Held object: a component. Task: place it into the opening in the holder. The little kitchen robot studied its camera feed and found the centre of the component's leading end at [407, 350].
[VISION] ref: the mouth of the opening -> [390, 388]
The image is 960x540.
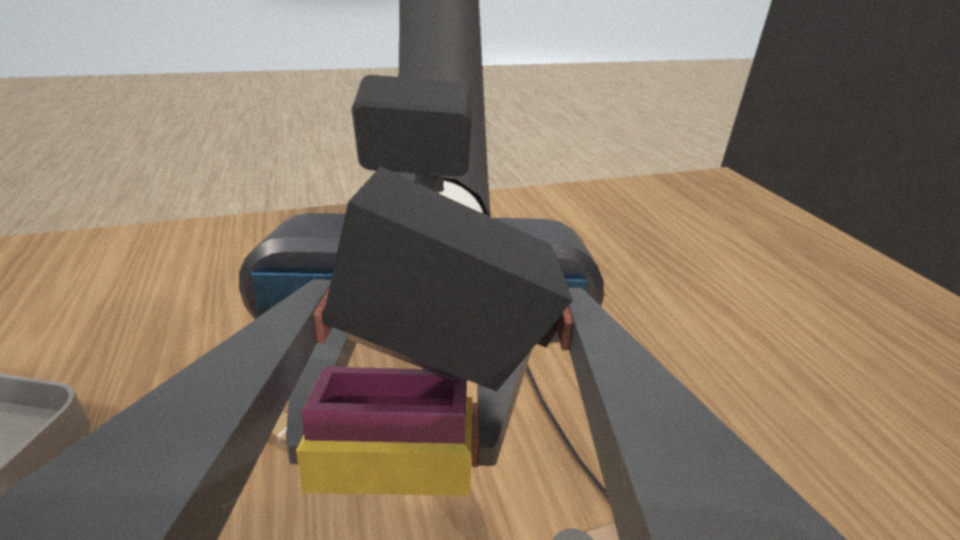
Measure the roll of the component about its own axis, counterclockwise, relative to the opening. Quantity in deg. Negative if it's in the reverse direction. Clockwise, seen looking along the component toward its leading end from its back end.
0

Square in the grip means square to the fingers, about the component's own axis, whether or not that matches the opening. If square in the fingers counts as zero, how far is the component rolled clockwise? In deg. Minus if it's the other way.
0

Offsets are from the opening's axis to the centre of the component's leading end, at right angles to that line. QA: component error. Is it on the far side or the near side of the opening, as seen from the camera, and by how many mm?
Far side, 6.1 mm

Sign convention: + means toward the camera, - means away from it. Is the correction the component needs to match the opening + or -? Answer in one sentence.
The correction is +.

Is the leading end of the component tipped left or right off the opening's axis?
Left

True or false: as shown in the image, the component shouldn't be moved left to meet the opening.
False

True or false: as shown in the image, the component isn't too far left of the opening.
True

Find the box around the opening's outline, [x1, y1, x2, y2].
[318, 372, 455, 405]

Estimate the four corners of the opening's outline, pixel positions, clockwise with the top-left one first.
[332, 372], [455, 375], [452, 405], [318, 402]

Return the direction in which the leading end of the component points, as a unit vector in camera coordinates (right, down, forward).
[-0.43, 0.84, 0.34]

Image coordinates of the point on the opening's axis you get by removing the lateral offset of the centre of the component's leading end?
[388, 365]

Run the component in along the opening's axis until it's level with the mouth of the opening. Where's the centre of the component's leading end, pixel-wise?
[408, 372]
